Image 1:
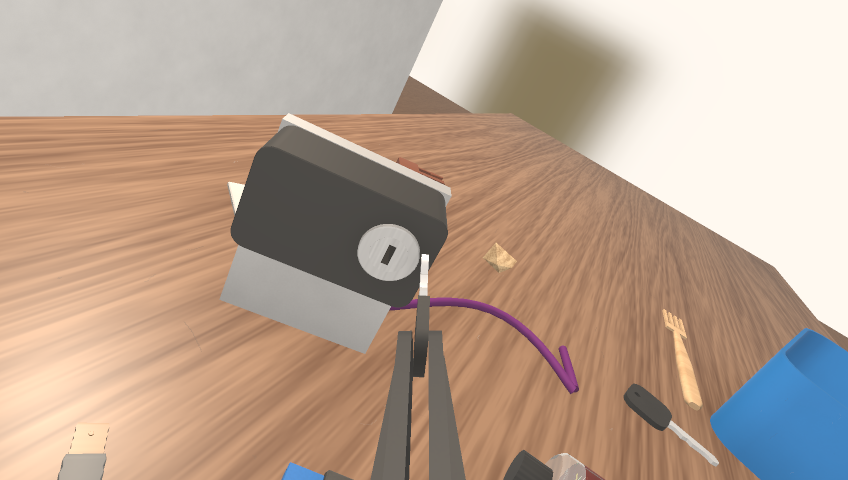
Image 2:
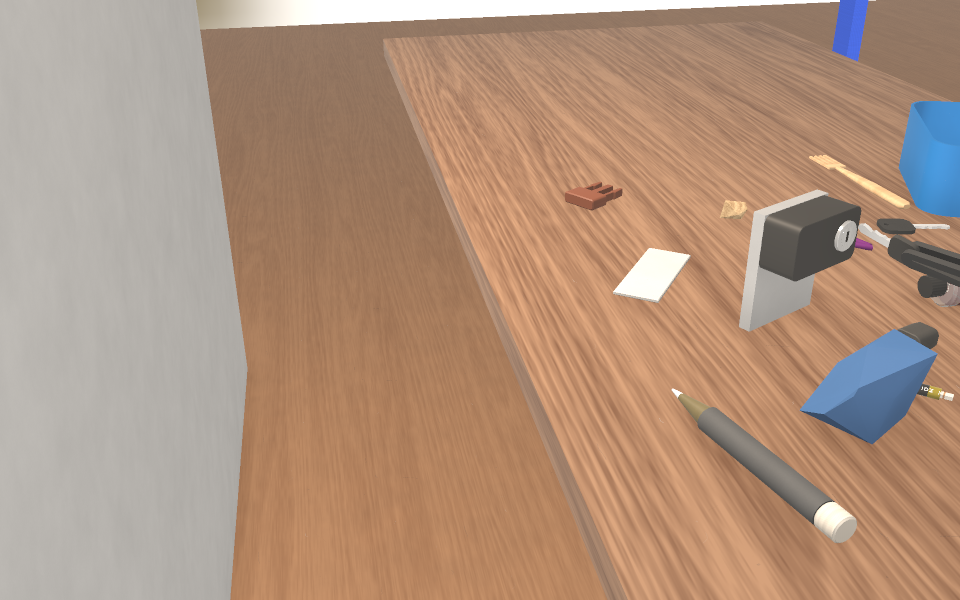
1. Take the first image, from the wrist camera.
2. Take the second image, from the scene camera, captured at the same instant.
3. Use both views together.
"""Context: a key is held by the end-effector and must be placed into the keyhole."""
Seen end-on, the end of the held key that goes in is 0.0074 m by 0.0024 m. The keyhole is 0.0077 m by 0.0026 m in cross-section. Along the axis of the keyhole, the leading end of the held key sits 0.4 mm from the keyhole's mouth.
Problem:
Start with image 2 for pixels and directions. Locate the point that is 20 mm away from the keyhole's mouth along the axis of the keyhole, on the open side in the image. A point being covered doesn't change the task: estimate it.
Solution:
(874, 246)
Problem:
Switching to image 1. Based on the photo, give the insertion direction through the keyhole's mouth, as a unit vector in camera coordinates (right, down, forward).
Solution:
[0.01, -0.45, 0.89]
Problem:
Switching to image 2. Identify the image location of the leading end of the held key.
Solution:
(859, 225)
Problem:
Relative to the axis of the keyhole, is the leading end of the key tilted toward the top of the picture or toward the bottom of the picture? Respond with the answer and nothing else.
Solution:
up
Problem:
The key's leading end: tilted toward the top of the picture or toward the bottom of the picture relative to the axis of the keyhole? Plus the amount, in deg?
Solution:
up, 10.5°
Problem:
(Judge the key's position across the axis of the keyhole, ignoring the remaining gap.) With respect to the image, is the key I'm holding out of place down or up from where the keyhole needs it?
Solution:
up
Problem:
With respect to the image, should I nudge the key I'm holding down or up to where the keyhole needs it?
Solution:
down
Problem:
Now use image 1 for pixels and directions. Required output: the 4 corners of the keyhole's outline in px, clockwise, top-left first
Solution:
(389, 244), (396, 247), (387, 265), (380, 262)
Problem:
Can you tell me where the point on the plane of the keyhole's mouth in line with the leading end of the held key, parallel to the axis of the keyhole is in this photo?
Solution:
(425, 255)
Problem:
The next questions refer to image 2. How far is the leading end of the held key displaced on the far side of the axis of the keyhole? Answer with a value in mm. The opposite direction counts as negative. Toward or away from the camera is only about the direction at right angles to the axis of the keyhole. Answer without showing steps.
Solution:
8.2
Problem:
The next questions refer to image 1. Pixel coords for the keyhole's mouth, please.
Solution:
(388, 255)
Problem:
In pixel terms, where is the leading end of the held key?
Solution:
(425, 256)
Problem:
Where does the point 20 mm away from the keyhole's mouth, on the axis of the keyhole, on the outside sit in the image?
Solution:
(383, 286)
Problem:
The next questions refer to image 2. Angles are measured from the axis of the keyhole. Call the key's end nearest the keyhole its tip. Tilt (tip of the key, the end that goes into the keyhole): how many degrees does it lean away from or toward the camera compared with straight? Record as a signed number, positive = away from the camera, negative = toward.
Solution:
-10.0°
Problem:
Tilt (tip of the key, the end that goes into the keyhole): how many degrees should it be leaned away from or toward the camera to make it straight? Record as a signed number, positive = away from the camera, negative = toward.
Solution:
10.0°
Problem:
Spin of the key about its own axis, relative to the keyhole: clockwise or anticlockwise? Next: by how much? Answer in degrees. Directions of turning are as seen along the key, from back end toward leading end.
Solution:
anticlockwise, 21.6°
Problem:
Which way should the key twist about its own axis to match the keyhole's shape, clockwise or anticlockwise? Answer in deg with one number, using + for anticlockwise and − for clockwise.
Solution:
-21.6
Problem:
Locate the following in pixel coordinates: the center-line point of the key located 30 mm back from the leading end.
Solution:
(899, 248)
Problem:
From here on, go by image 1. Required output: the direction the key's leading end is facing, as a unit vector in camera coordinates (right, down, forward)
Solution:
[0.04, -0.66, 0.75]
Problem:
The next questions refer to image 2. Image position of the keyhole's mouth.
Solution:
(847, 236)
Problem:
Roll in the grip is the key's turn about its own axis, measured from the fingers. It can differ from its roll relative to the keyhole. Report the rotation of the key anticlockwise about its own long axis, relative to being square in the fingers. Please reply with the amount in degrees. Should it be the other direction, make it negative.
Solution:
-4.9
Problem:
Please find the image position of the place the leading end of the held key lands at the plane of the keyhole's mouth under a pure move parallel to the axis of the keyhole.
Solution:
(858, 225)
